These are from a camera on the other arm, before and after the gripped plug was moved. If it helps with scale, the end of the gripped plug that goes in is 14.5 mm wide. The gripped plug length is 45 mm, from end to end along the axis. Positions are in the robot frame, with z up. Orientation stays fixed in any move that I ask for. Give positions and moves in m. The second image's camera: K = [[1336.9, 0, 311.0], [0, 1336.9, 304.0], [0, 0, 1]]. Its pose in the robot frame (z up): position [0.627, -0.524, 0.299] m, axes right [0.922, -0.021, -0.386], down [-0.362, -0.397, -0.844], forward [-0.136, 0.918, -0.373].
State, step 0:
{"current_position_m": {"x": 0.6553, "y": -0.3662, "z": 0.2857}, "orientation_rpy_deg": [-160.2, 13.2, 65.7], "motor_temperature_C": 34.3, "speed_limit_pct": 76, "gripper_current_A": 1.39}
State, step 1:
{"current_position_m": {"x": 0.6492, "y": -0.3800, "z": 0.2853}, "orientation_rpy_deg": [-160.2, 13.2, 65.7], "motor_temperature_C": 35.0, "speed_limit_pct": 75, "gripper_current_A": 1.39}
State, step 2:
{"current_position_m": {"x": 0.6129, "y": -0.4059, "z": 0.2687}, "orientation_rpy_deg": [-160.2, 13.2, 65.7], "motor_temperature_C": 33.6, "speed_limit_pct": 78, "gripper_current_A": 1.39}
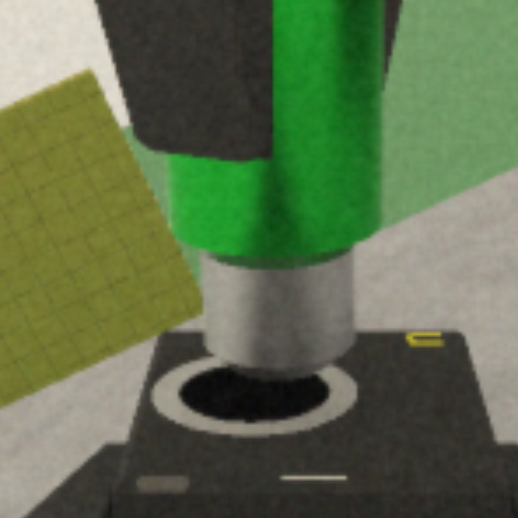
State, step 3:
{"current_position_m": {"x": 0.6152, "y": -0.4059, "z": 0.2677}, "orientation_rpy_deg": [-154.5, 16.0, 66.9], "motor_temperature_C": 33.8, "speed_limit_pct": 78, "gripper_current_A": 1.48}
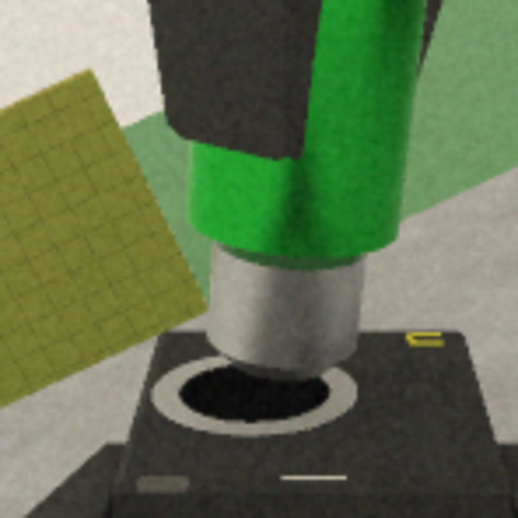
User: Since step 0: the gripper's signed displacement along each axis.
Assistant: {"x": -0.0401, "y": -0.0397, "z": -0.0180}

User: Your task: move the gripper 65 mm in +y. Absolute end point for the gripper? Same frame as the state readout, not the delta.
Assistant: {"x": 0.6152, "y": -0.3409, "z": 0.2677}
